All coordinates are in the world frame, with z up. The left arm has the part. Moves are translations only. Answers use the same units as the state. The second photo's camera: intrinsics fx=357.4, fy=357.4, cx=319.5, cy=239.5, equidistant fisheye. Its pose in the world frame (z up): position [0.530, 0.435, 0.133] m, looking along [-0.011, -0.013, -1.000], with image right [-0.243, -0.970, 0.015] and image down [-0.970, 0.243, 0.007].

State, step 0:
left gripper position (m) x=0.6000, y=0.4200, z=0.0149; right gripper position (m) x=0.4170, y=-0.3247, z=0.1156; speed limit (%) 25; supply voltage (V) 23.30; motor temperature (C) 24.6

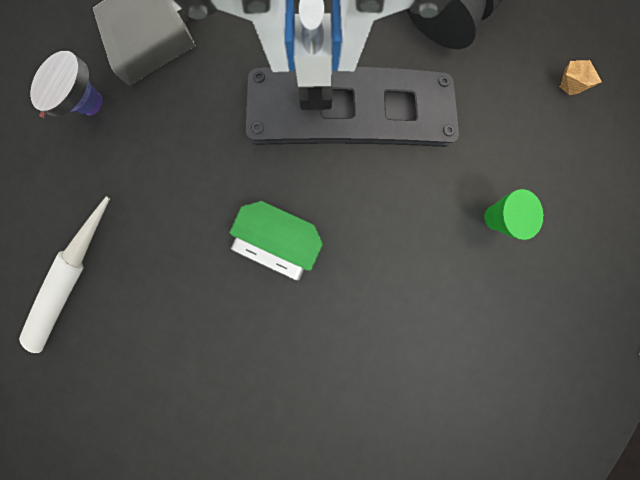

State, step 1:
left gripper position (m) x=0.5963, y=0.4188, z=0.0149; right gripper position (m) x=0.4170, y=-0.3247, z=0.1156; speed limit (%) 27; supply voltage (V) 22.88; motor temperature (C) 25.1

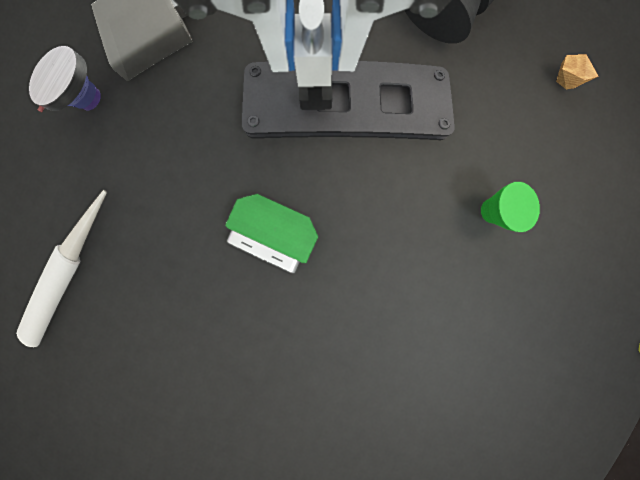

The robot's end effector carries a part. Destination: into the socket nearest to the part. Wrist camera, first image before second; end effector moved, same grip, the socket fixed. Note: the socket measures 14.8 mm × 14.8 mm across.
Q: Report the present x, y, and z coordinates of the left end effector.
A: x=0.5963, y=0.4188, z=0.0149
